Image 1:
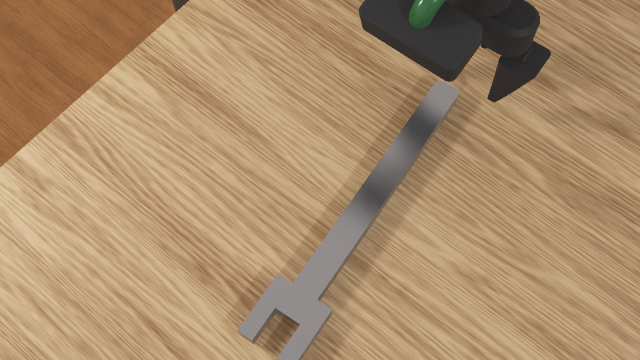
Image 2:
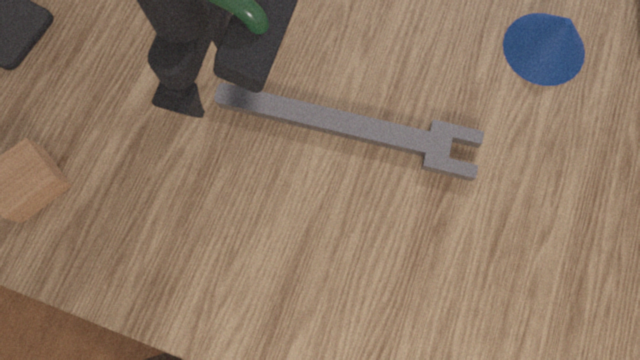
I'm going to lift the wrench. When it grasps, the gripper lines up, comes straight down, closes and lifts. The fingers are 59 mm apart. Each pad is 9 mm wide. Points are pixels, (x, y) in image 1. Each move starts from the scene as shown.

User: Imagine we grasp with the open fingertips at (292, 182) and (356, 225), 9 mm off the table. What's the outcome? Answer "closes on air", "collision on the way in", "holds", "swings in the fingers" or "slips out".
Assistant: collision on the way in

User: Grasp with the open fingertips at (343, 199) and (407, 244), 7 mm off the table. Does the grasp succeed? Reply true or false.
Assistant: true

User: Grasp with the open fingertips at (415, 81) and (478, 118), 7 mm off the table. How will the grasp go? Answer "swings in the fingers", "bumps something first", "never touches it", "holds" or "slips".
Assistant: swings in the fingers
